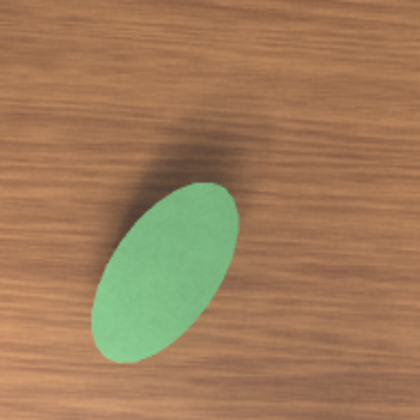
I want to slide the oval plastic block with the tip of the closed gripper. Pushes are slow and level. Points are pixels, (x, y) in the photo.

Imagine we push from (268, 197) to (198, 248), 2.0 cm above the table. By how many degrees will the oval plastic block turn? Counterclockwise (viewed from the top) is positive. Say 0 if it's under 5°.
0
